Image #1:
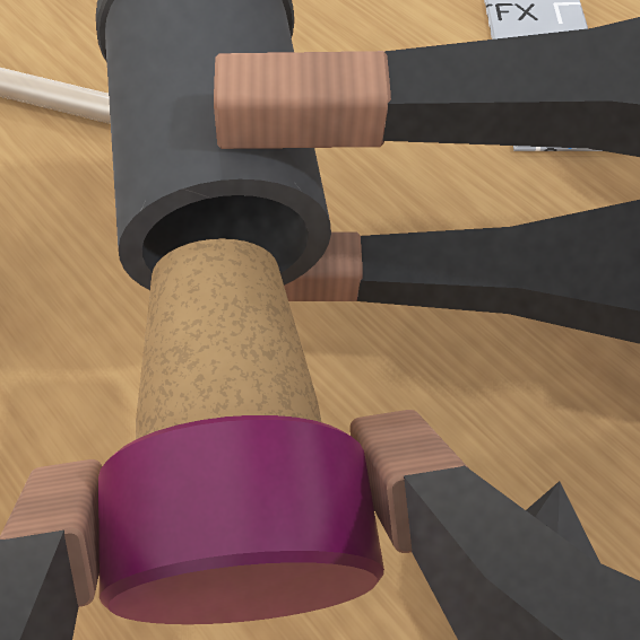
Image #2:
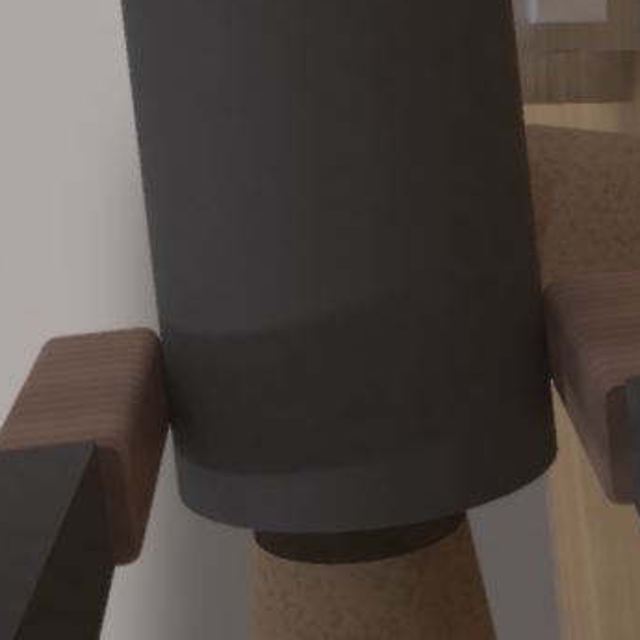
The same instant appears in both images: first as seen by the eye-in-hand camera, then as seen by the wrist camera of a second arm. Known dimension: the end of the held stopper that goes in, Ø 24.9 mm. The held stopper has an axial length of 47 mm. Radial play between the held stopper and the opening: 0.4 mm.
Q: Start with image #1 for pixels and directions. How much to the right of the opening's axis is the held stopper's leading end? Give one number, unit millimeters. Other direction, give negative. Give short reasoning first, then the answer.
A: Tip at (215, 275), opening at (225, 247)
Gap along the axis ≈ 5.7 mm
Pushed straight in, it lands at (211, 244)
Its miss has a component of 13.9 px left
Scale that way ≈ 6.52 px/mm
Offset = 13.9 / 6.52 = 2.1 mm
=> -2.1
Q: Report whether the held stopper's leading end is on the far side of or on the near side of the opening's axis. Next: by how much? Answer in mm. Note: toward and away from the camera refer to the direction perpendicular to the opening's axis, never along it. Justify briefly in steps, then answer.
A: Image #1: tip at (215, 275), opening at (225, 247)
Image #2: tip at (359, 519), opening at (368, 462)
Let g be the gap along the axis, d the offset away from image #1's camera, and s the offset to the right in image #1
s ≈ -2.1 mm
In image #1 it looks 4.0 mm out along the axis: 0.83 g + 0.56 d + 0.01 s = 4.0
In image #2 it looks -1.3 mm across the axis (right is positive): 1.0 d - 0.01 s = -1.3
Solving: g = 5.7 mm, d = -1.3 mm
=> 1.3 mm to the near side
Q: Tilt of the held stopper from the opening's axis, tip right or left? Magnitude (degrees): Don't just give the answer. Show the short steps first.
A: Tip at (215, 275)
30 mm back along its center line: (232, 466)
If it were straight, that would be at (239, 465)
The difference has a component of 7.1 px left
At about 7.57 px/mm, that's 7.1 / 7.57 = 0.9 mm
Its tail end leans asin(0.9 / 30) = 2° that way, so its tip points right
=> 2° right
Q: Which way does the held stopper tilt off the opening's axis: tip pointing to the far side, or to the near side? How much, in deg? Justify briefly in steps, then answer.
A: If it were straight, the held stopper would be seen about 58° from end-on
It's seen about 58° from end-on
Its tail end leans 58 - 58 = 0°
=> 0°
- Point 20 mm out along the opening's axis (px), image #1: (241, 362)
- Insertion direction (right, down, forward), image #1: [-0.12, -0.86, 0.49]
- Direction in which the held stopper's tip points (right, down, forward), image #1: [-0.09, -0.87, 0.49]
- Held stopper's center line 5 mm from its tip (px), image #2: (365, 573)
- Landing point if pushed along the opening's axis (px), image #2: (352, 456)
